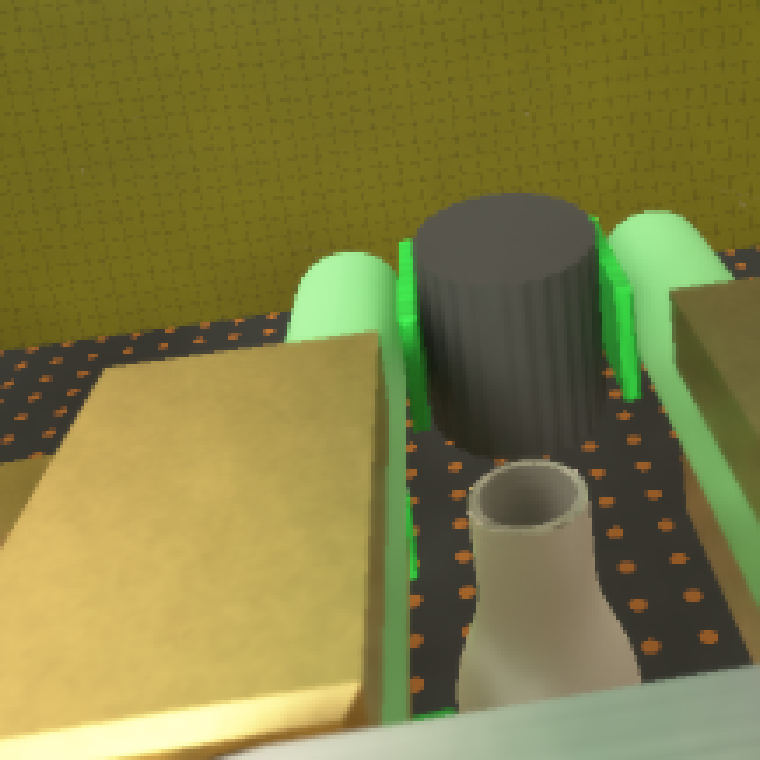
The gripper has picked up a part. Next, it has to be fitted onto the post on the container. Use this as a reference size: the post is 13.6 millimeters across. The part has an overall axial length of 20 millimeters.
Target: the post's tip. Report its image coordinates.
(527, 494)
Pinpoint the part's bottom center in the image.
(518, 400)
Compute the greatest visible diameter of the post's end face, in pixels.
121 px
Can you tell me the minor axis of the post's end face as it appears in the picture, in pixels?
75 px
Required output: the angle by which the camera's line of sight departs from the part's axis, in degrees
52 degrees
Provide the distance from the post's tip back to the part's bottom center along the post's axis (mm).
11.5 mm
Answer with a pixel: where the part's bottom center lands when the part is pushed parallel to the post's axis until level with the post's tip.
(528, 493)
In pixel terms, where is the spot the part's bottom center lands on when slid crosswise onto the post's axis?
(517, 401)
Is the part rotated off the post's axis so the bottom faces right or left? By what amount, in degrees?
Left, 1 degree
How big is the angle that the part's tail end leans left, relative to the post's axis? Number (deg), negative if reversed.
-1
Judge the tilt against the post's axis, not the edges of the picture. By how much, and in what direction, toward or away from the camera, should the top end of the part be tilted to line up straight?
7° away from the camera
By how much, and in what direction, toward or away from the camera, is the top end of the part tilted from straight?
7° toward the camera
